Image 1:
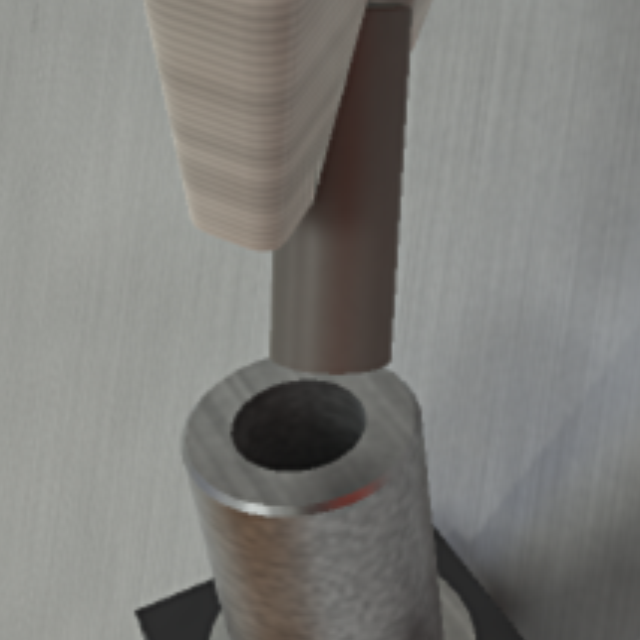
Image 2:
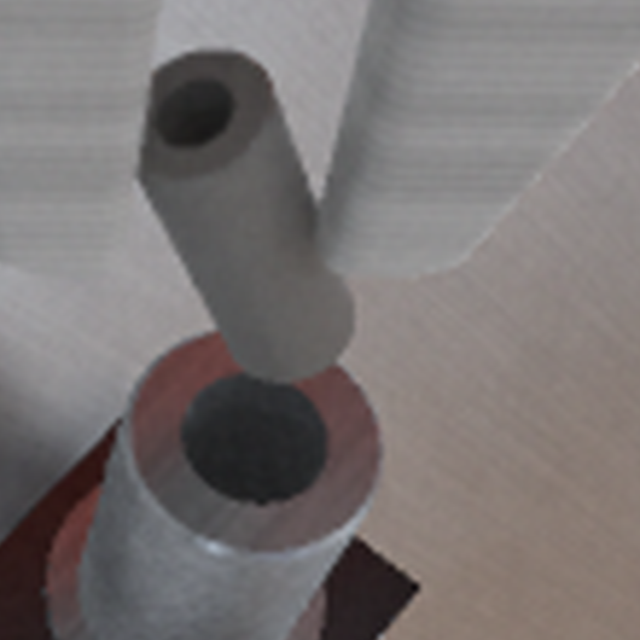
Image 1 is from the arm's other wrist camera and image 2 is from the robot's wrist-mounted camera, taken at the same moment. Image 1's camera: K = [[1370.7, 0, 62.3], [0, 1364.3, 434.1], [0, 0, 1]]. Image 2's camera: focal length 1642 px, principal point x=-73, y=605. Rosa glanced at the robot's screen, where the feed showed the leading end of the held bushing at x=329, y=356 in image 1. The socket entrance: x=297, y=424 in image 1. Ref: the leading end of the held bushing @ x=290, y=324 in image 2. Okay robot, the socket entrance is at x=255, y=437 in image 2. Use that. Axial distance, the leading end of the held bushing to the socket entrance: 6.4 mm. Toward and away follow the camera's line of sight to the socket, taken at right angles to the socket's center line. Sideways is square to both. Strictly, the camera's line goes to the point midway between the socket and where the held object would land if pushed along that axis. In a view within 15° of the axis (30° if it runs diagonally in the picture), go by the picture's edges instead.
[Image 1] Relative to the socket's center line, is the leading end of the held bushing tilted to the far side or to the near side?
near side

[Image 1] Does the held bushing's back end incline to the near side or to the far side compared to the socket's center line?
far side

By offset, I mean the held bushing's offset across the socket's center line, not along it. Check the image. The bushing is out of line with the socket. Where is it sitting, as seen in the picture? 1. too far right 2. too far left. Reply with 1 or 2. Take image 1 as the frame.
1

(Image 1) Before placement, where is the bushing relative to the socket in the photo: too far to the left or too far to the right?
It's too far to the right.

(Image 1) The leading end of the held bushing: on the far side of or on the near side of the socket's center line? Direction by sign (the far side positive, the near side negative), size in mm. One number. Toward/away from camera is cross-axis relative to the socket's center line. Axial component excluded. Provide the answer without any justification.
-2.0

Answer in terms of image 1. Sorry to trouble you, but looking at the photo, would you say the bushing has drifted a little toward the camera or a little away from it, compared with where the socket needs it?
toward

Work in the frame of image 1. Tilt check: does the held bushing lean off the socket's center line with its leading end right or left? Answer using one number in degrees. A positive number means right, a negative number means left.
-11

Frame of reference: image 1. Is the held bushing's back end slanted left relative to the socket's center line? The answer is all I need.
no
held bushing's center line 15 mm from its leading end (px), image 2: x=215, y=159
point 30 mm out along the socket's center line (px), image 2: x=431, y=55
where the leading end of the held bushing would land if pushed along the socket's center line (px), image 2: x=262, y=387
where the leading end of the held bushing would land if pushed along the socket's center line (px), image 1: x=342, y=441

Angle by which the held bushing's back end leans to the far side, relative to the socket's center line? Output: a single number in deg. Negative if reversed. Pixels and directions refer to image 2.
-12
